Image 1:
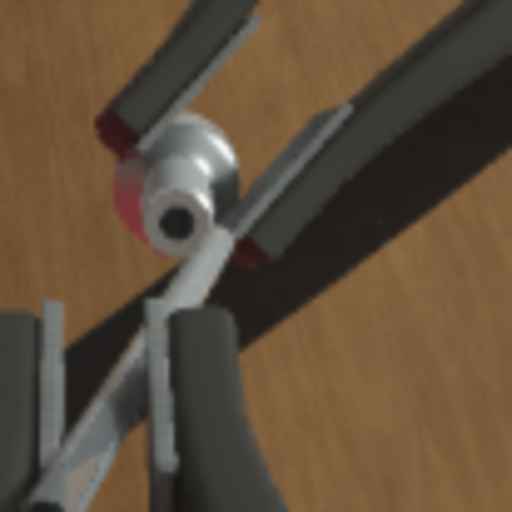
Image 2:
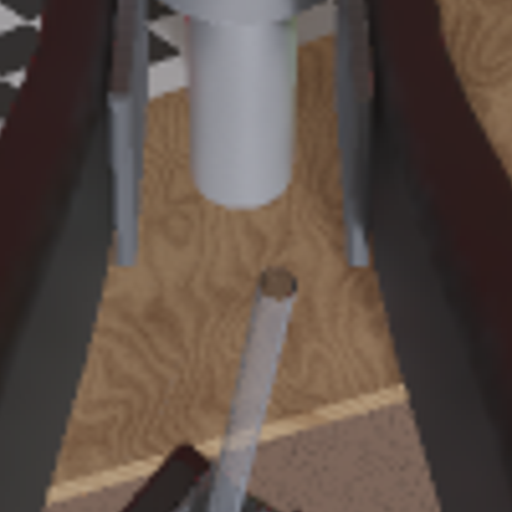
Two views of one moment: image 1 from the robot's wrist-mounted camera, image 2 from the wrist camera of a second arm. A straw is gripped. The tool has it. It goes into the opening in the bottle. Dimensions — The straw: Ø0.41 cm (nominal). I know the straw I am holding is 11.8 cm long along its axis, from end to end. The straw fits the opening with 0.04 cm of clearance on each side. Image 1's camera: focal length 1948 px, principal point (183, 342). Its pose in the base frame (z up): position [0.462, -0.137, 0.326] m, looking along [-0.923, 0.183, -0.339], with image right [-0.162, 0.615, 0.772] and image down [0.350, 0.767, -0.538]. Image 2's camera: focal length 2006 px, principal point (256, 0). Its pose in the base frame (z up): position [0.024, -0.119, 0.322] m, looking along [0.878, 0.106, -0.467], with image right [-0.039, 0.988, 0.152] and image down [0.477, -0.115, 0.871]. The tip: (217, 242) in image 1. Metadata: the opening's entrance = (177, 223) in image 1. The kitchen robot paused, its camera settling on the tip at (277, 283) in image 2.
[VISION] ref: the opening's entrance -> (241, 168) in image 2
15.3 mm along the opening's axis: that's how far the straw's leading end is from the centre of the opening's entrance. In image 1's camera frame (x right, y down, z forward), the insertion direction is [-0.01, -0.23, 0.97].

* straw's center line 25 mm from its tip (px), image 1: (195, 279)
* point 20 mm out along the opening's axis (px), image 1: (178, 249)
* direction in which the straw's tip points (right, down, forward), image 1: [0.12, -0.22, 0.97]
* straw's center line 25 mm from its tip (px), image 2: (253, 384)
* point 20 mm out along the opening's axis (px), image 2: (241, 278)
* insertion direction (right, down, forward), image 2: [0.01, -0.65, -0.76]
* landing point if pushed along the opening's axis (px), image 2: (279, 198)
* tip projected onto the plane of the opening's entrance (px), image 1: (215, 222)

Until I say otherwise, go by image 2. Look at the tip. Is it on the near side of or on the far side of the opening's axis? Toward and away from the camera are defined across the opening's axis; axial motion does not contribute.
near side
